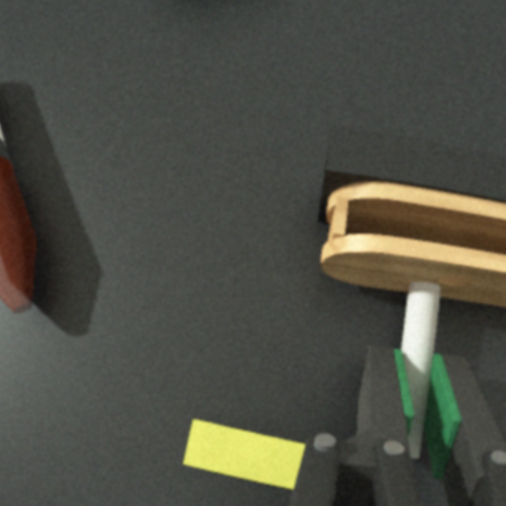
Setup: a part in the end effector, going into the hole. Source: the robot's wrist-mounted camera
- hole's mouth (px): (455, 281)
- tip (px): (424, 286)
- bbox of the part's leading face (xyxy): [409, 281, 440, 290]
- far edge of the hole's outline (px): (454, 286)
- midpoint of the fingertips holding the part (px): (411, 380)
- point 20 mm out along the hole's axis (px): (451, 345)
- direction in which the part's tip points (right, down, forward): [0.15, -0.98, 0.14]
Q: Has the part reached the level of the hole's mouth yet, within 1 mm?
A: yes
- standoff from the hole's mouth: 0.4 mm
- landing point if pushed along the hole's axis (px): (425, 285)
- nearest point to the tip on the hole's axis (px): (455, 282)
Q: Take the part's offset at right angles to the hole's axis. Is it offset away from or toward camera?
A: Away
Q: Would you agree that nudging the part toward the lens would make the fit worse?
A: No
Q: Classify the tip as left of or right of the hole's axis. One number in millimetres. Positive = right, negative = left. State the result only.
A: -9.4
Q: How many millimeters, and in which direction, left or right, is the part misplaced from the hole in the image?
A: 9.4 mm, left
